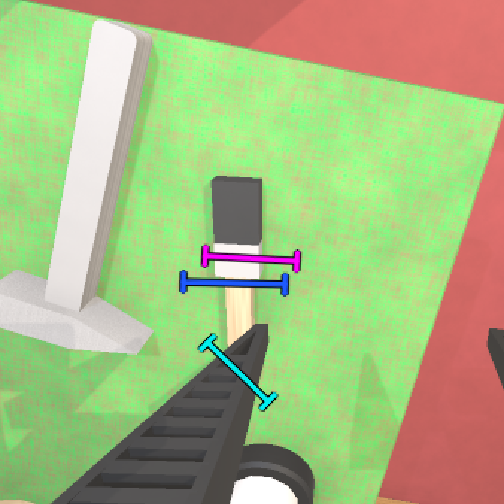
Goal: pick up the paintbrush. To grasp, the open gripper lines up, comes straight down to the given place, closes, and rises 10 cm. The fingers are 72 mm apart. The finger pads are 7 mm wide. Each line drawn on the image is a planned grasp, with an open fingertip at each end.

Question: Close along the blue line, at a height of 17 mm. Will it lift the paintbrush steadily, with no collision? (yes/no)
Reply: no
